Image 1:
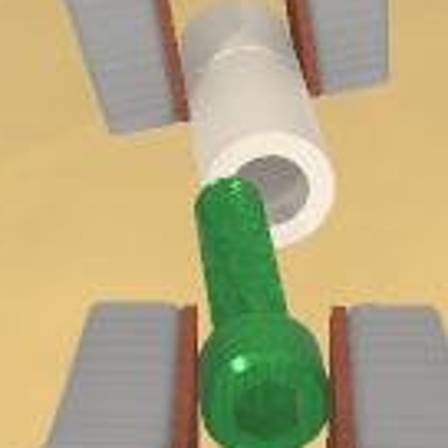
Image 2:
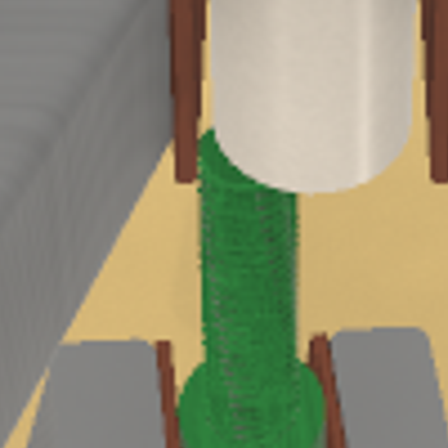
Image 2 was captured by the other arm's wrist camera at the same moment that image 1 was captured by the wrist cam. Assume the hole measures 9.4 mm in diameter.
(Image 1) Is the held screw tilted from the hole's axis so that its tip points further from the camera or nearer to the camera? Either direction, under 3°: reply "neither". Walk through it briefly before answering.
If it were straight, the held screw would be seen about 31° from end-on
It's seen about 31° from end-on
Its back end leans 31 - 31 = 0°
Answer: neither
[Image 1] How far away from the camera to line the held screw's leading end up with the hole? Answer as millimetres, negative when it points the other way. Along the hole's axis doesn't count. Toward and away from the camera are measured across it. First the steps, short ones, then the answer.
Image 1: tip at (228, 205), hole at (269, 191)
Image 2: tip at (247, 147), hole at (312, 114)
Let g be the gap along the axis, d the offset away from image 1's camera, and s the offset to the right in image 1
s ≈ -4.9 mm
In image 1 it looks 0.5 mm out along the axis: 0.51 g + 0.86 d + 0.02 s = 0.5
In image 2 it looks 2.5 mm out along the axis: 0.68 g - 0.73 d + 0.02 s = 2.5
Solving: g = 2.8 mm, d = -1.0 mm
Answer: 1.0
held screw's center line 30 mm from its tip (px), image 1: (258, 361)
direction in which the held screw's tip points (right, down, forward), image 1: [-0.10, -0.37, 0.92]
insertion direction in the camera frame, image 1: [-0.10, -0.37, 0.92]
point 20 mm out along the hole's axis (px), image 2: (311, 290)
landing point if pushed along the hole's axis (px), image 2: (247, 122)
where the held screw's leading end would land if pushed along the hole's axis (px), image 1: (225, 193)
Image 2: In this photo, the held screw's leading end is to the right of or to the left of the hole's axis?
left
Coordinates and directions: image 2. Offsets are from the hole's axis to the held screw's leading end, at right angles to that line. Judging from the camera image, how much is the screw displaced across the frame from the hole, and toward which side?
5.0 mm toward the left
